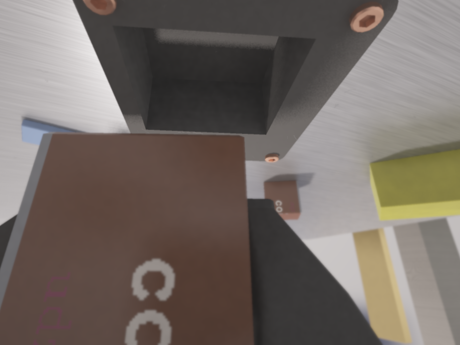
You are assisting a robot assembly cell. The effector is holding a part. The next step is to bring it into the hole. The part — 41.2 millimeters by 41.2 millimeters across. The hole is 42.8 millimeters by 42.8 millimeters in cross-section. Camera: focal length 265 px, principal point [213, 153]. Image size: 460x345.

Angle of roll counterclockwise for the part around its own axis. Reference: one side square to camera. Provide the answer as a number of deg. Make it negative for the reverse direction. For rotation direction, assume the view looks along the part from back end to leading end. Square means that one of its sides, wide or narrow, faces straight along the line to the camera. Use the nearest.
11
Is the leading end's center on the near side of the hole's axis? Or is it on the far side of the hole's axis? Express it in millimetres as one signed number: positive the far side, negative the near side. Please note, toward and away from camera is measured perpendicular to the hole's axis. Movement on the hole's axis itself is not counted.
8.9
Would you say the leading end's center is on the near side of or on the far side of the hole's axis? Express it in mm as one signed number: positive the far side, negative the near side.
8.9
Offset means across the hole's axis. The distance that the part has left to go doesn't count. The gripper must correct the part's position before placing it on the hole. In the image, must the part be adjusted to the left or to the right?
To the right
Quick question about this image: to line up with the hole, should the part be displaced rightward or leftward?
It should be displaced rightward.
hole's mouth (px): [210, 95]
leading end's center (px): [160, 168]
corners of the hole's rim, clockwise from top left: [112, 25], [316, 38], [266, 134], [145, 129]
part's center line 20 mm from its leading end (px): [153, 243]
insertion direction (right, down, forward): [0.01, -0.91, 0.42]
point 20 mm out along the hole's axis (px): [209, 160]
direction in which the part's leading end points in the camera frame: [0.01, -0.91, 0.42]
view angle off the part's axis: 69 degrees
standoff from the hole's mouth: 19.4 mm
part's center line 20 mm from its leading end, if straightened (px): [153, 243]
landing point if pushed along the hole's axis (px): [166, 109]
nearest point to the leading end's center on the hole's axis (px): [209, 157]
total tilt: 0 degrees
